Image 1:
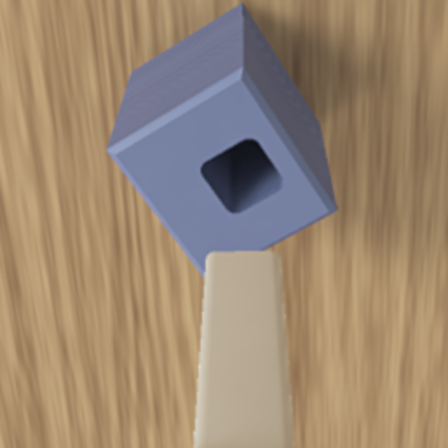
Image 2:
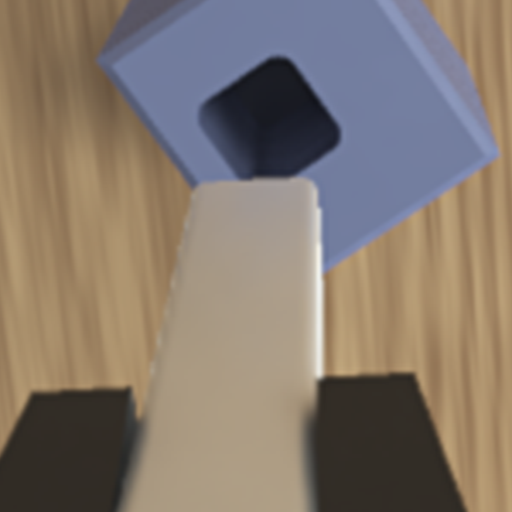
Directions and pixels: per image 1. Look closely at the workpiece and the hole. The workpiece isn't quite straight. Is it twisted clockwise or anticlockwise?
clockwise
